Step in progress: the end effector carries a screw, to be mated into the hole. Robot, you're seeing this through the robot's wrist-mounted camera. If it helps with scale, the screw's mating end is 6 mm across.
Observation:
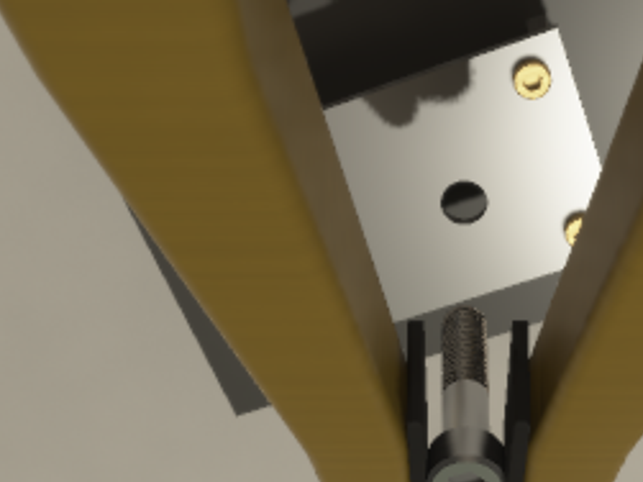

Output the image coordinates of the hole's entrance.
(464, 202)
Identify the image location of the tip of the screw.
(464, 323)
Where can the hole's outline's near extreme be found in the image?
(464, 180)
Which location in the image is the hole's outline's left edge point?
(440, 203)
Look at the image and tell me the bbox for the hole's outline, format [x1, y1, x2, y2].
[440, 180, 487, 224]
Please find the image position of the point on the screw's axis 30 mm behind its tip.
(466, 471)
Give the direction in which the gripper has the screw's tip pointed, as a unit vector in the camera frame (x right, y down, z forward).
[0.00, -0.68, 0.74]
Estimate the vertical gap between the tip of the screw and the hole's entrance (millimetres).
37.5 mm
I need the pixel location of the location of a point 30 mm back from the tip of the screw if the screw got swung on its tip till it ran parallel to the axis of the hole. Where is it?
(465, 450)
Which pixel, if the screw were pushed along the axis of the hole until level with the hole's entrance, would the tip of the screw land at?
(464, 202)
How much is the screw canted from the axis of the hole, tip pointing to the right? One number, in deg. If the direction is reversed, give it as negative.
-0.3
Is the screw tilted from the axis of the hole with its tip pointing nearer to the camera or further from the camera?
Nearer
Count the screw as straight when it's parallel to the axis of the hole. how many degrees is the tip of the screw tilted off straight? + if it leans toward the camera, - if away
+5.9°
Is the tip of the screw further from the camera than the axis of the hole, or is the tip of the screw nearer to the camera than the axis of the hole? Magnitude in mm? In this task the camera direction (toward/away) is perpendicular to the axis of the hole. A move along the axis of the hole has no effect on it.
0.0 mm
